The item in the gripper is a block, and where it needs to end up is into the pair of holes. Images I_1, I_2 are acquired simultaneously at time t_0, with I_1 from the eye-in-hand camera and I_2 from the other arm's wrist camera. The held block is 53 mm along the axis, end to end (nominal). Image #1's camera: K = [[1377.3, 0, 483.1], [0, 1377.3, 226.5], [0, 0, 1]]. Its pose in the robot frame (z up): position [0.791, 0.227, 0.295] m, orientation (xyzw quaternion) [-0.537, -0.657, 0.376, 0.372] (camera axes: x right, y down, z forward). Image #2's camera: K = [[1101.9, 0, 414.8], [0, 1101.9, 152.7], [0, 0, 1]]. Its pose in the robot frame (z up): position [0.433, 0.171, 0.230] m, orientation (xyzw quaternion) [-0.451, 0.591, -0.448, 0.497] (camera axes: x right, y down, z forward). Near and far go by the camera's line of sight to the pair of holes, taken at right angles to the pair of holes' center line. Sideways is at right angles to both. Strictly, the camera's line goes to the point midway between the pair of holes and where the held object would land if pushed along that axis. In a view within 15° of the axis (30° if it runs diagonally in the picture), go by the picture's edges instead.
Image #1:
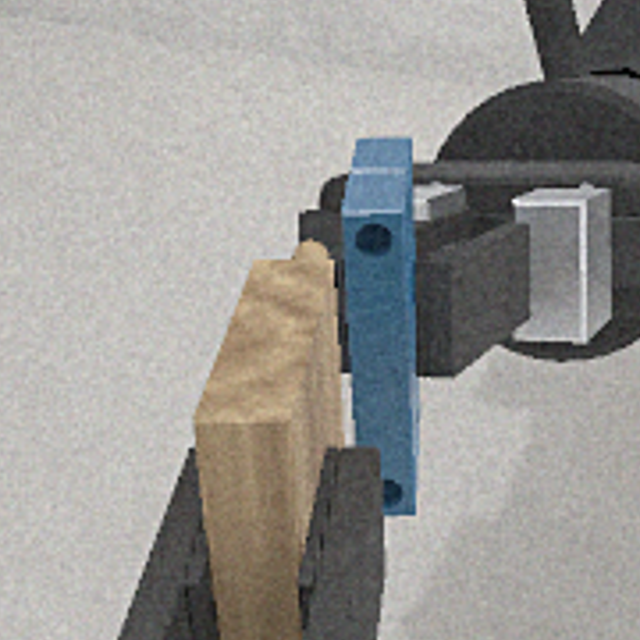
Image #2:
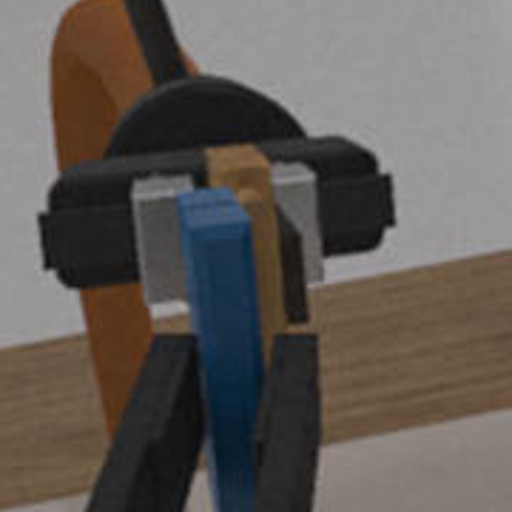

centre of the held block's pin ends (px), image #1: [320, 385]
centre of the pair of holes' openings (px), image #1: [380, 372]
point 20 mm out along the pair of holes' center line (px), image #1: [372, 444]
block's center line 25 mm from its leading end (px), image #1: [297, 484]
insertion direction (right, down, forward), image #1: [-0.02, -0.38, 0.92]
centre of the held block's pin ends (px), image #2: [265, 328]
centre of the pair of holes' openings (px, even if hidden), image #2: [217, 331]
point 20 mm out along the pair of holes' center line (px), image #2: [207, 302]
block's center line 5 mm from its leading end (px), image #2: [263, 321]
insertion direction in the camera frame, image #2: [0.26, 0.12, -0.96]
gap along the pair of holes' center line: 2 mm
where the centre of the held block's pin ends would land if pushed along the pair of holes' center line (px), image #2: [267, 330]
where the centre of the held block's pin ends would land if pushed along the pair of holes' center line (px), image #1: [321, 380]
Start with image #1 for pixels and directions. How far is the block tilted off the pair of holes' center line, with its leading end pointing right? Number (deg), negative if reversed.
1
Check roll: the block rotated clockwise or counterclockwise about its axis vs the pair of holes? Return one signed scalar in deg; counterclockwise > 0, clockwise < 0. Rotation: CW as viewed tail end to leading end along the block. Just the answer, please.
0
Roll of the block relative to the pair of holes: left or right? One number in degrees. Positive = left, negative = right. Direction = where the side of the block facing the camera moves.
0
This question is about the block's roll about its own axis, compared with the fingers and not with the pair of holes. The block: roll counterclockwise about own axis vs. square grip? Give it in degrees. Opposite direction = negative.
0
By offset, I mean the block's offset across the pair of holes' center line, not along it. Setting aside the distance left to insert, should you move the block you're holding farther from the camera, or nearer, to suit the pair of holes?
Nearer
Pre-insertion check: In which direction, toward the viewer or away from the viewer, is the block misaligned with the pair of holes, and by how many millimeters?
Away from the viewer, 3 mm
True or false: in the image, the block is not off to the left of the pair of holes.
False
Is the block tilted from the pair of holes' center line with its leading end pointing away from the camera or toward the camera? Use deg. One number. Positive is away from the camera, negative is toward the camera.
-2
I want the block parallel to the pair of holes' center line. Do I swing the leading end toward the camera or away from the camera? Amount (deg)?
2 degrees away
